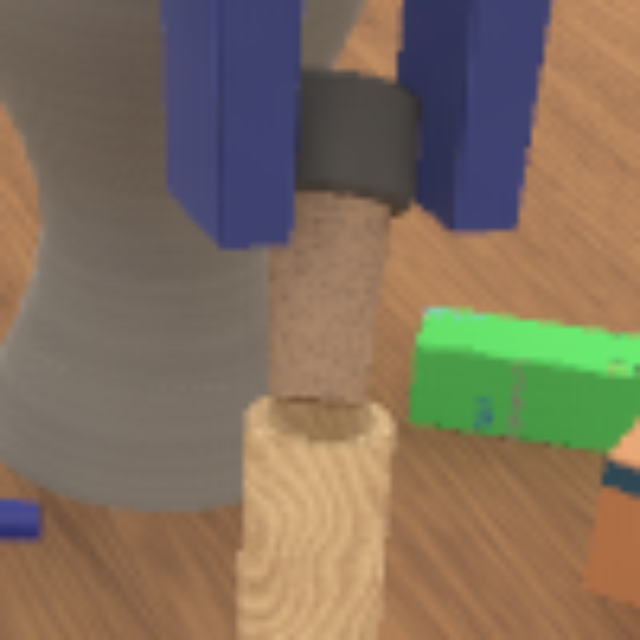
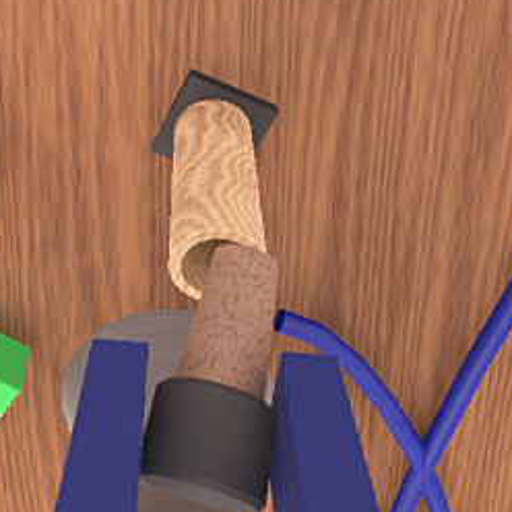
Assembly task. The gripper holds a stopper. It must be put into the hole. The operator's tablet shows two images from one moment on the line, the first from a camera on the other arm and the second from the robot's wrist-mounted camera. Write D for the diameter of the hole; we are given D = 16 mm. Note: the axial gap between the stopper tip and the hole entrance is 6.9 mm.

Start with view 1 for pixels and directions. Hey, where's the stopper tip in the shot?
(316, 401)
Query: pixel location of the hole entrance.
(320, 417)
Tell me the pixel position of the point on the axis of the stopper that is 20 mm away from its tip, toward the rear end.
(328, 249)
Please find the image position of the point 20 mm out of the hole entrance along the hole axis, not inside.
(327, 280)
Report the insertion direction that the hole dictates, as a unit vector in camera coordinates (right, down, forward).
[-0.09, 0.82, 0.56]
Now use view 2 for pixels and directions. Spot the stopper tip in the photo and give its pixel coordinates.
(246, 259)
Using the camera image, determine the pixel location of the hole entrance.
(218, 267)
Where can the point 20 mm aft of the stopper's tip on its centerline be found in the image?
(224, 362)
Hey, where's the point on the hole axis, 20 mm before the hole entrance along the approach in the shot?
(221, 345)
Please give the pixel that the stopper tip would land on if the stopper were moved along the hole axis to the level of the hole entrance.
(244, 235)
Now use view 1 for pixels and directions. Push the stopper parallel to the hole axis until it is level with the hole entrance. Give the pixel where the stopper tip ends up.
(314, 448)
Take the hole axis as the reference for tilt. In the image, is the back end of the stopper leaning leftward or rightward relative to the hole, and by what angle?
Rightward, 2°
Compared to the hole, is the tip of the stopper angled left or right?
Left.
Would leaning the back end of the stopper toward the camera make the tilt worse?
No
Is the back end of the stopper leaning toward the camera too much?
No
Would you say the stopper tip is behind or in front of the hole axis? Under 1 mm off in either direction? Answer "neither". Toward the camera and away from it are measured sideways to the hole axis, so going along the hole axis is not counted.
In front
